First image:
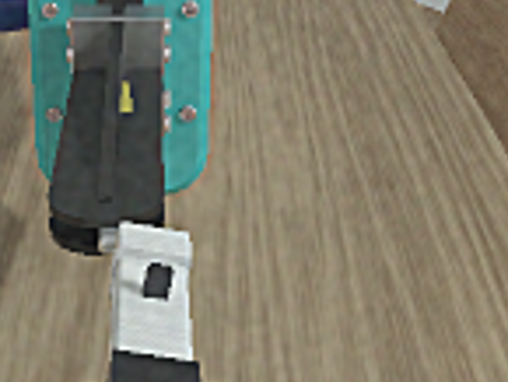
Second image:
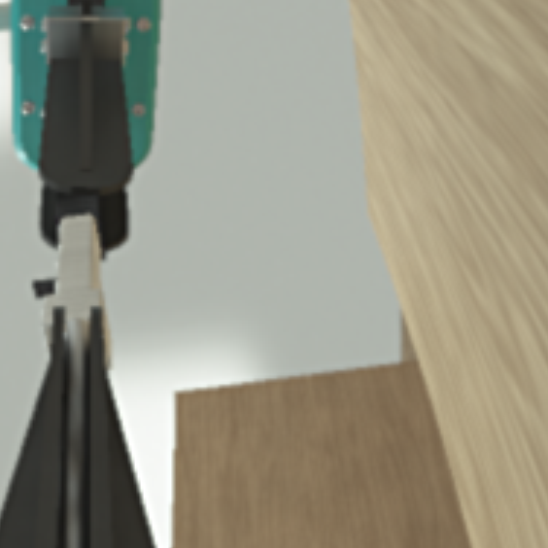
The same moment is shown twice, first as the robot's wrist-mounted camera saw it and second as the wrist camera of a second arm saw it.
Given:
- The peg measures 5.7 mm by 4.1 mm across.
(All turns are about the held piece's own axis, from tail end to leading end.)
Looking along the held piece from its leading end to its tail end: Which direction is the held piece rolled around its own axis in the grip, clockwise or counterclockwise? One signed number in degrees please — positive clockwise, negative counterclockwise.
-11
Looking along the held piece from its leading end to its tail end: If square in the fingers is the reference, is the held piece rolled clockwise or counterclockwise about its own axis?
Counterclockwise
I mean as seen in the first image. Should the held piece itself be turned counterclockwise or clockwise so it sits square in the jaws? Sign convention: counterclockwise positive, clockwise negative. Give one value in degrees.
11
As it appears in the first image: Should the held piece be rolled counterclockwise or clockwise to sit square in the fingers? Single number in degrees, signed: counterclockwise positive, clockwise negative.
11
